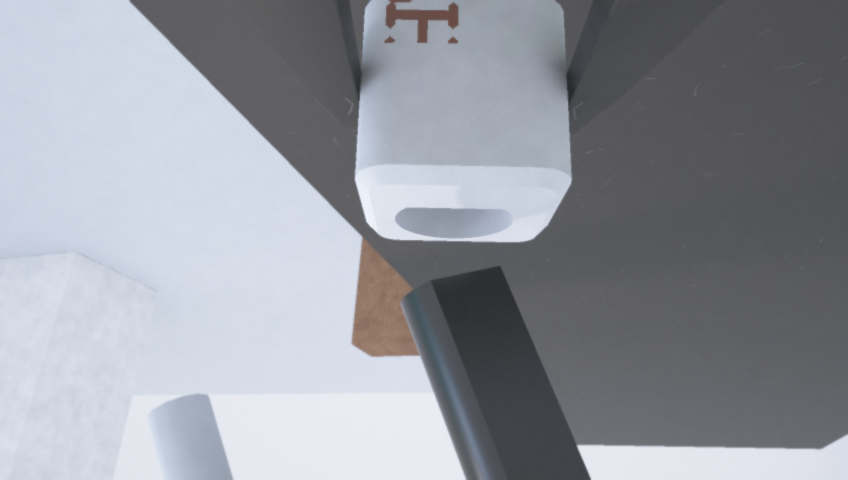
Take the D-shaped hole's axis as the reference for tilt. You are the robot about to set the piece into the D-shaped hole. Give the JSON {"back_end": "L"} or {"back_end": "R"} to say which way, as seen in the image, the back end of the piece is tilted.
{"back_end": "R"}
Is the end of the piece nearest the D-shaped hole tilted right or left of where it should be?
left
